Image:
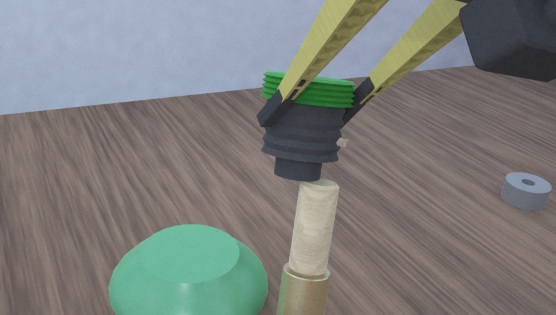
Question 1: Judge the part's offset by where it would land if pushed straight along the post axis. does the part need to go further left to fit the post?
no
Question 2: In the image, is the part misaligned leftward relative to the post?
Yes
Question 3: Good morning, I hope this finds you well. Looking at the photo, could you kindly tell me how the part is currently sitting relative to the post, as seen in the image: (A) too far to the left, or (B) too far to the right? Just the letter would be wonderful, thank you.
A
